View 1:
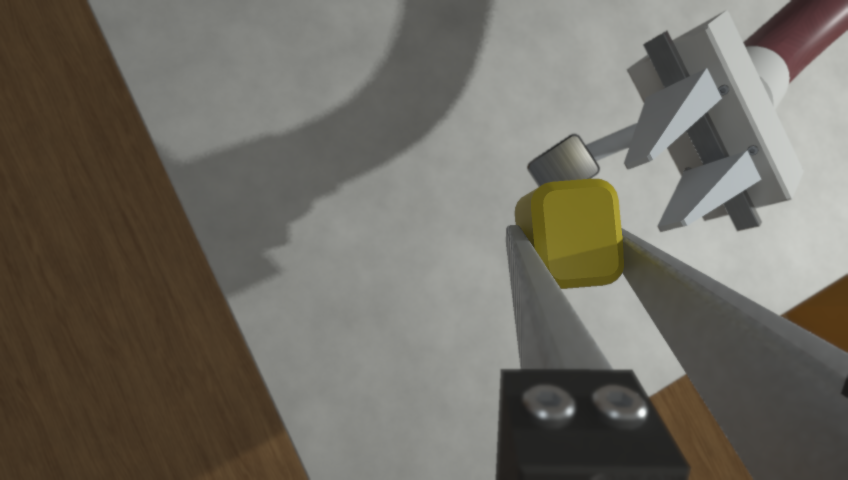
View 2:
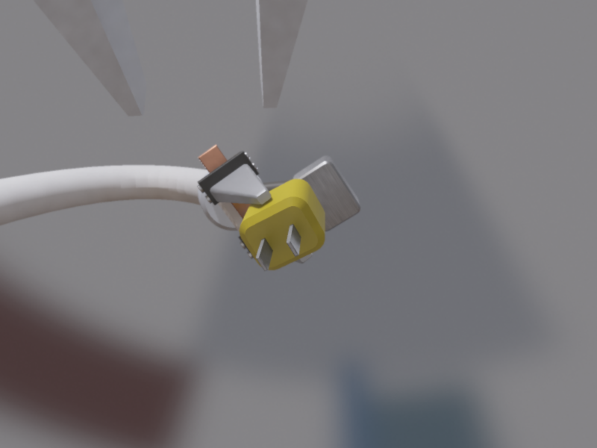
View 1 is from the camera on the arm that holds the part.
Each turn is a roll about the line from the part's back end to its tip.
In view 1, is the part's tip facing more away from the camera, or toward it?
Away
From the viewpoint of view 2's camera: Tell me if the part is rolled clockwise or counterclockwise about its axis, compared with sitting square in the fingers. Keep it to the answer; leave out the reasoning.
Clockwise
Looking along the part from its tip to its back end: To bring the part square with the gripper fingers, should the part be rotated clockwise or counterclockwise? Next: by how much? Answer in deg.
Counterclockwise, 5°
